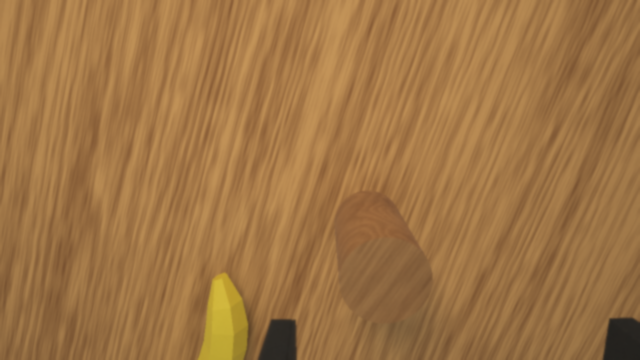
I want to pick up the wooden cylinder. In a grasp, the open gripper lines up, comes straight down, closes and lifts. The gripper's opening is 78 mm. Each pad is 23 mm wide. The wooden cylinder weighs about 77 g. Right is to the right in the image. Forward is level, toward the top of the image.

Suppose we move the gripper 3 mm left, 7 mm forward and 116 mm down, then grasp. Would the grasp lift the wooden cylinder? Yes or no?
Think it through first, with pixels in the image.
Open fingertips: (305, 206) and (455, 205)
Their height above the table: 57 mm
Way in: clear.
The fingers overlap it by 29 mm from their tips.
They meet a corner or a slope.
That's too steep for friction to hold.
Answer: No
